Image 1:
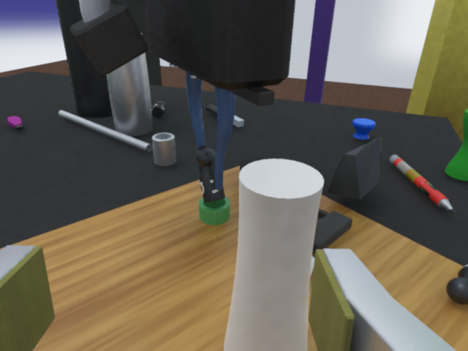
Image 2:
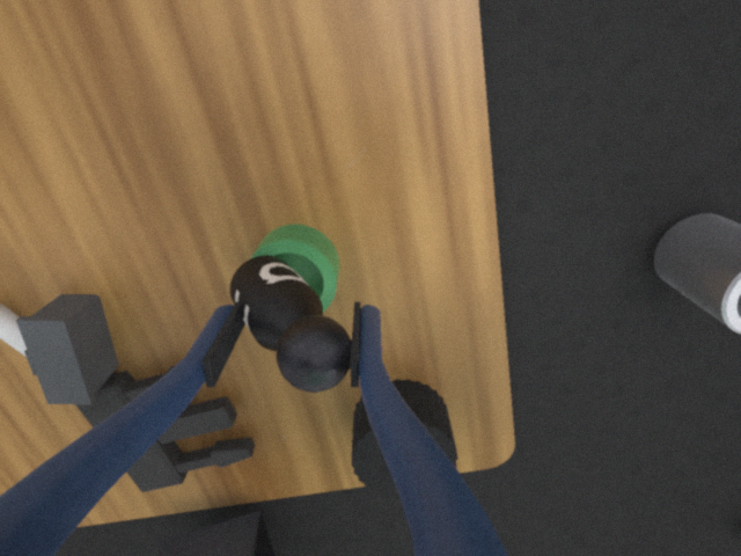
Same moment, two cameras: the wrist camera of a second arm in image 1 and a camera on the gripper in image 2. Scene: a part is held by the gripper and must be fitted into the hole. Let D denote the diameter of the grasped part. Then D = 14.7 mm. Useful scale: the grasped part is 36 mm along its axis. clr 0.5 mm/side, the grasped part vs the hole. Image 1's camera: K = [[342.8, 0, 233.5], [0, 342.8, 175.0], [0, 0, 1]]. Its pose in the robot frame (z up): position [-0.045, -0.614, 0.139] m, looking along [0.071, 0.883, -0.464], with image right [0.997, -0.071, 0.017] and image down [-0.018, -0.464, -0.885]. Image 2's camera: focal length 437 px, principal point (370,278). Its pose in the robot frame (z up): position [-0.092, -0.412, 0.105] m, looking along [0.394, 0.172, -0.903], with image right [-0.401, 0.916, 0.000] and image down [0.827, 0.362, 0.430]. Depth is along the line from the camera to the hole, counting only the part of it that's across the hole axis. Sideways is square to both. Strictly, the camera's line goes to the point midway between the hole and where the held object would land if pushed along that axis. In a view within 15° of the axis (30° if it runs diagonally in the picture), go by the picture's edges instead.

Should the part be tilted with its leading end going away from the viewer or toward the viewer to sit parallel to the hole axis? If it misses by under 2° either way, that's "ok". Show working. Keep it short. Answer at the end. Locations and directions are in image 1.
If it were straight, the part would be seen about 58° from end-on
It's seen about 87° from end-on
Its back end leans 87 - 58 = 29° away from the viewer, so its leading end points toward the viewer
So: away

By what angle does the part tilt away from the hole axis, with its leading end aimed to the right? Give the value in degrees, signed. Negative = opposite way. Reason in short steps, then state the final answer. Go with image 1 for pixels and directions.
Leading end at (214,200)
30 mm back along its center line: (205,156)
If it were straight, that would be at (214,159)
The difference has a component of 8.6 px to the left
At about 1.54 px/mm, that's 8.6 / 1.54 = 5.6 mm
Its back end leans asin(5.6 / 30) = 11° that way, so its leading end points to the right
So: 11

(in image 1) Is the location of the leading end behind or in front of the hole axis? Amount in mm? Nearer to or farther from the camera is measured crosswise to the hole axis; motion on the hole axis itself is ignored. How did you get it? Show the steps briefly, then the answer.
Image 1: leading end at (214,200), hole at (214,202)
Image 2: leading end at (262,284), hole at (290,283)
Let g be the gap along the axis, d the offset away from image 1's camera, and s the offset to the right in image 1
s ≈ 0.2 mm
In image 1 it looks 1.3 mm out along the axis: 0.85 g + 0.53 d = 1.3
In image 2 it looks -5.8 mm across the axis (right is positive): 1.0 d - 0.04 s = -5.8
Solving: g = 5.1 mm, d = -5.8 mm
So: 5.8 mm in front
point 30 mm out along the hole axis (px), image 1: (213,163)
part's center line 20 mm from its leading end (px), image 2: (295,327)
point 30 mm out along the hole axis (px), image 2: (262,359)
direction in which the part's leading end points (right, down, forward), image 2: [-0.50, -0.39, 0.77]
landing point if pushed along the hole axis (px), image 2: (267,275)
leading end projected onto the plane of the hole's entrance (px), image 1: (214,206)
